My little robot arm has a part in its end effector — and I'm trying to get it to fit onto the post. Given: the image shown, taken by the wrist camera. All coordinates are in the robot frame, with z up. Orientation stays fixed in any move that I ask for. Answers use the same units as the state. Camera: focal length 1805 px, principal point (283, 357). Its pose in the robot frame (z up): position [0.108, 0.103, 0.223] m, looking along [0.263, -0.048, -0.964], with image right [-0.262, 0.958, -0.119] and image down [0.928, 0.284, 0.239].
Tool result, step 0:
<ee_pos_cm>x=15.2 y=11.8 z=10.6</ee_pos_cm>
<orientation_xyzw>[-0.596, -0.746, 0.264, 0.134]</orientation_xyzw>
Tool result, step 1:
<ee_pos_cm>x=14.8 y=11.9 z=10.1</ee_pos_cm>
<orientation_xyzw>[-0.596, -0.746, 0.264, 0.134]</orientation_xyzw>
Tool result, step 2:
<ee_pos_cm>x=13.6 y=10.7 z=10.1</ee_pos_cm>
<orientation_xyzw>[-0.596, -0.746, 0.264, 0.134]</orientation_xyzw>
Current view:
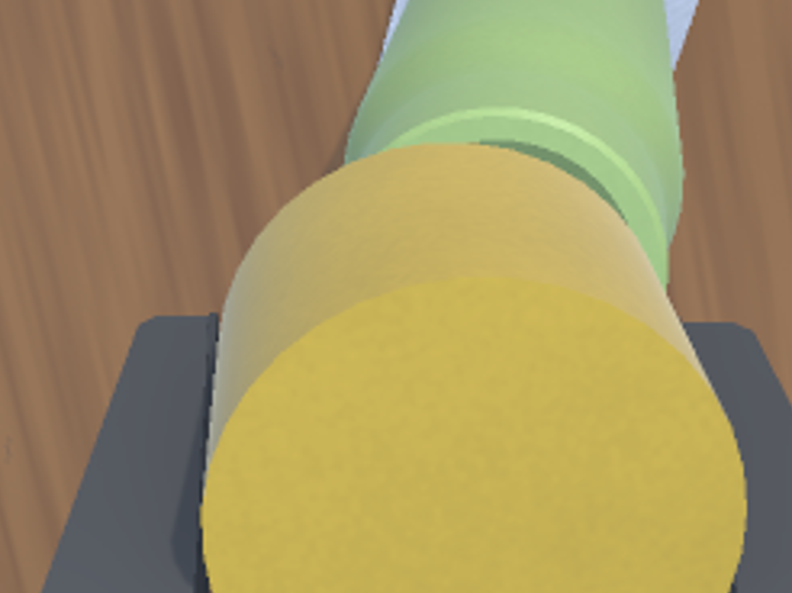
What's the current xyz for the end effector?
x=13.6 y=10.7 z=10.1

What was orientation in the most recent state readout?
[-0.596, -0.746, 0.264, 0.134]

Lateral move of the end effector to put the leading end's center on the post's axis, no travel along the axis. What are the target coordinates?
x=13.7 y=11.0 z=10.1
